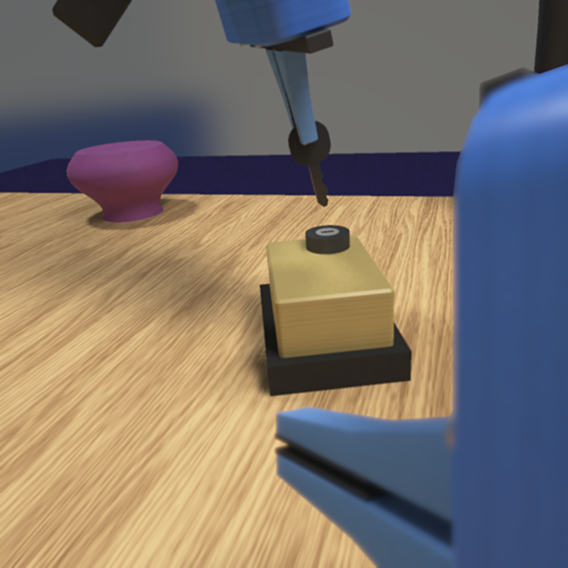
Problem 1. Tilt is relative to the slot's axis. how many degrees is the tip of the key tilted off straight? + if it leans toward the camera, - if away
-8°
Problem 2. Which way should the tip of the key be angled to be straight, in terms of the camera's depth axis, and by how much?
Toward the camera, 8°
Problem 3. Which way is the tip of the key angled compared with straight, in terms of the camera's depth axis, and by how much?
Away from the camera, 8°
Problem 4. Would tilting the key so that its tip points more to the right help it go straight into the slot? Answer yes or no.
no
